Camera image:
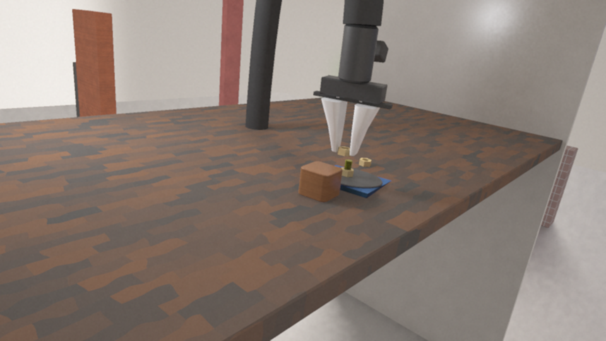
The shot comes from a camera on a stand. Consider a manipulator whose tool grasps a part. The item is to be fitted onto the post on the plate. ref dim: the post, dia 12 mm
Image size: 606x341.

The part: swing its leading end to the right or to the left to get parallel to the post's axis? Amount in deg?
0°
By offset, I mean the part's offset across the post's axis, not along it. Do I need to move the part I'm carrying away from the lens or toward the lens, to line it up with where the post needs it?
I need to move it away from the lens.
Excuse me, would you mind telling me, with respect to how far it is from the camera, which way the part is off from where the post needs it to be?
Too near the camera
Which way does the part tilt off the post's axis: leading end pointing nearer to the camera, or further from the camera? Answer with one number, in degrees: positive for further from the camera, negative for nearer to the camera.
0
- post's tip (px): [349, 160]
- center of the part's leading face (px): [344, 154]
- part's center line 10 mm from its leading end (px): [345, 148]
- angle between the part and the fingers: 7°
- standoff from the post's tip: 0.0144 m
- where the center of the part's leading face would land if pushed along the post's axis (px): [342, 163]
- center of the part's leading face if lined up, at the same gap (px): [350, 151]
